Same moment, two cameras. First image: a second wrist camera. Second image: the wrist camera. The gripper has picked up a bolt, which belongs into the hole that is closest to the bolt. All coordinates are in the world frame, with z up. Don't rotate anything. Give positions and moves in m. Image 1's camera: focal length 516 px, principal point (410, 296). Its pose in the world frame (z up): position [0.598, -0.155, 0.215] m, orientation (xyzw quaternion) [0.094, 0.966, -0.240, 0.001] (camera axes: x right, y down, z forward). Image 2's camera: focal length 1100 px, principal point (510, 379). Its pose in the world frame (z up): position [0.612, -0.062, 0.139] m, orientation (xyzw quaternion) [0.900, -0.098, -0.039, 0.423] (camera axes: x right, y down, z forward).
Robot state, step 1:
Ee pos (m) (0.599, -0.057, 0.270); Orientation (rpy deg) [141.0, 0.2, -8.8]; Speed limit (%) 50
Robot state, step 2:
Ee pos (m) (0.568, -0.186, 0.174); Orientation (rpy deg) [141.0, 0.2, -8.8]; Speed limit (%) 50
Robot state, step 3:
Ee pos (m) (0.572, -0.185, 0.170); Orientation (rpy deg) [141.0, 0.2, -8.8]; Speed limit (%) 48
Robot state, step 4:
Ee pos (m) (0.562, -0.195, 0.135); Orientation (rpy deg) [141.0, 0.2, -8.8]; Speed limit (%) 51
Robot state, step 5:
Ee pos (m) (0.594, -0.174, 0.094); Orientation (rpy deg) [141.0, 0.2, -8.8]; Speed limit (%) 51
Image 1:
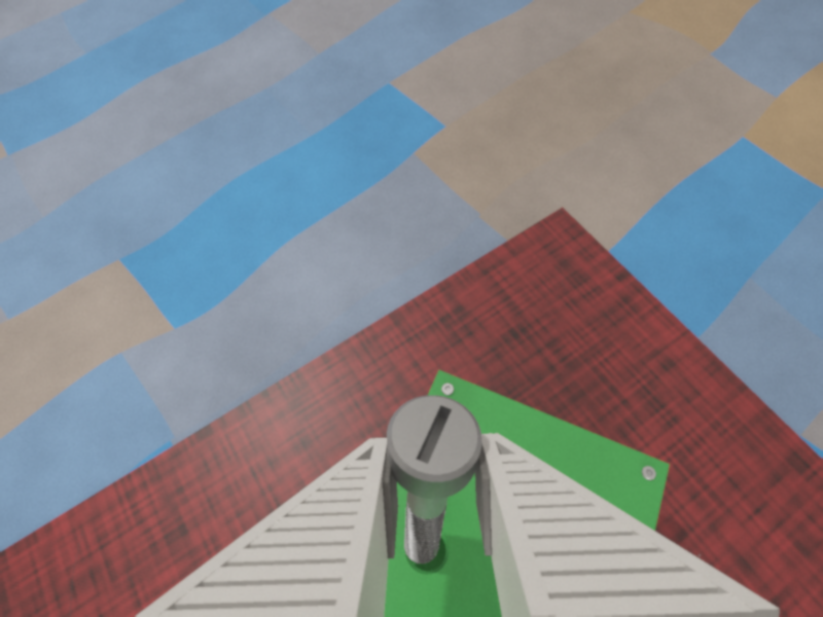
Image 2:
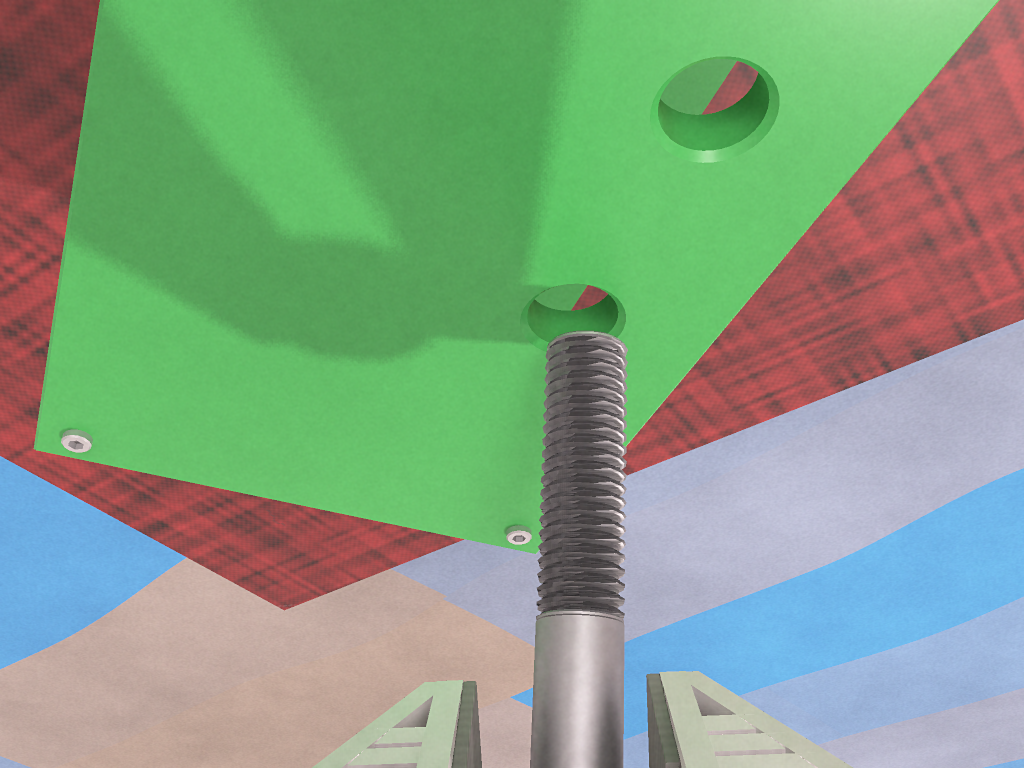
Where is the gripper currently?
(0.594, -0.174, 0.094)
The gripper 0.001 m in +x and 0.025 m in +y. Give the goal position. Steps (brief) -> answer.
Now at (0.594, -0.174, 0.094)
Move by (0.001, 0.025, 0.000)
x: 0.594 + 0.001 = 0.595
y: -0.174 + 0.025 = -0.149
z: 0.094 + 0.000 = 0.094
So: (0.595, -0.149, 0.094)
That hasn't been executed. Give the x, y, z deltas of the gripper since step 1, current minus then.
(-0.005, -0.117, -0.176)
